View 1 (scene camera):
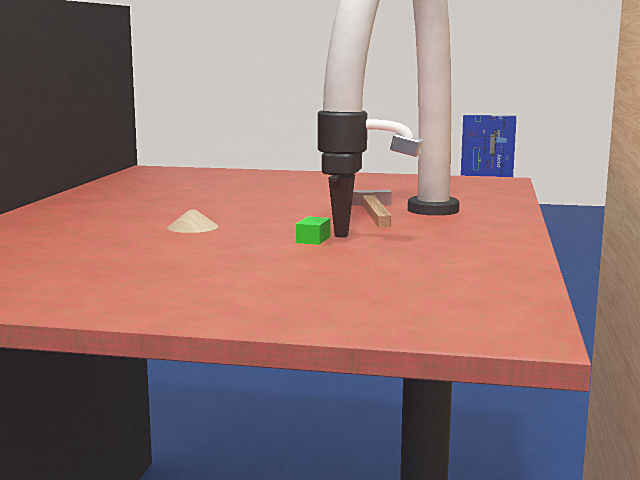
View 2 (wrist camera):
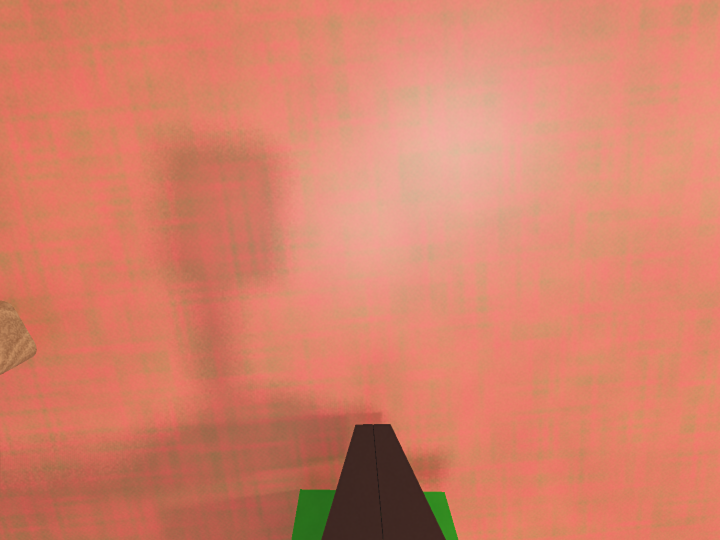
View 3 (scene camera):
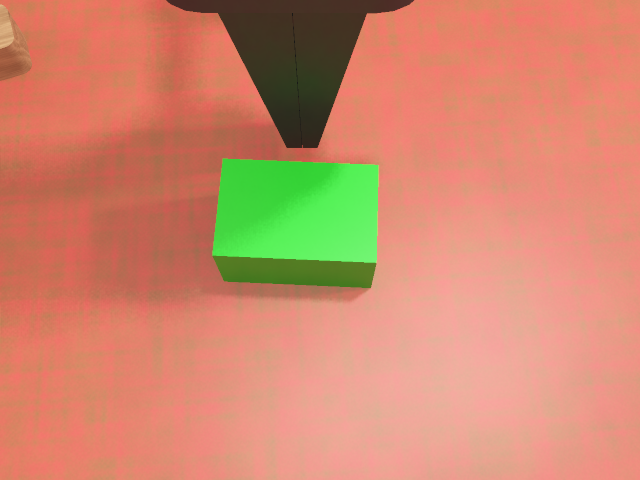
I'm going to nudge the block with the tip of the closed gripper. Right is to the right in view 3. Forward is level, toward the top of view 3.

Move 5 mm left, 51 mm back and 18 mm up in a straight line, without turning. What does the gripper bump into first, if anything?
The block
